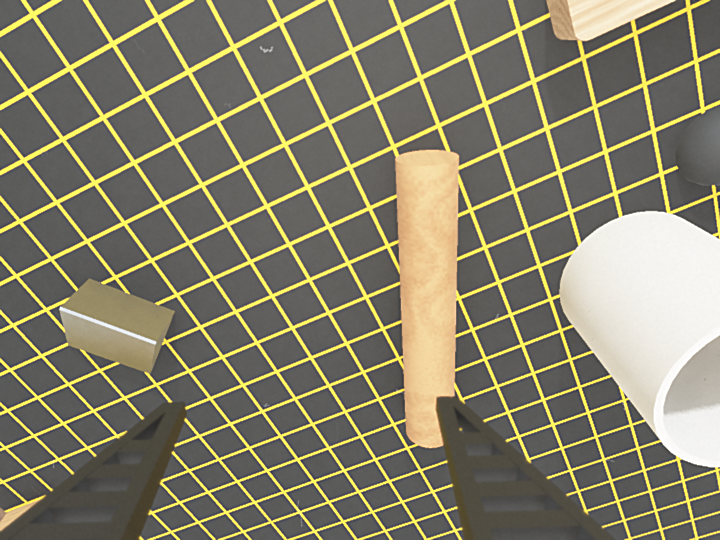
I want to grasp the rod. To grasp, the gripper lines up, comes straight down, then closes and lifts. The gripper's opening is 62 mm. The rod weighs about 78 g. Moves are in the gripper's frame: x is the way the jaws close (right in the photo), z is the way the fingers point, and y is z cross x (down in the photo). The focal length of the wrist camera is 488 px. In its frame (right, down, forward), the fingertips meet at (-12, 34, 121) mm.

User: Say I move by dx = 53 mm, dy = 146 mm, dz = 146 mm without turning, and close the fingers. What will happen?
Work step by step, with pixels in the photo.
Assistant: Open fingertips: (370, 422) and (465, 420)
Their height above the table: 12 mm
Way in: clear.
The fingers overlap it by 19 mm from their tips.
Width at the pads: 30 mm
Once gripped, the pads press on it head-on.
Weight: about 78 g
Center of mass: (428, 312), 85 mm horizontally from the middle of where it's gripped
The pads can hold that.
Answer: It's held firmly, and lifts cleanly.
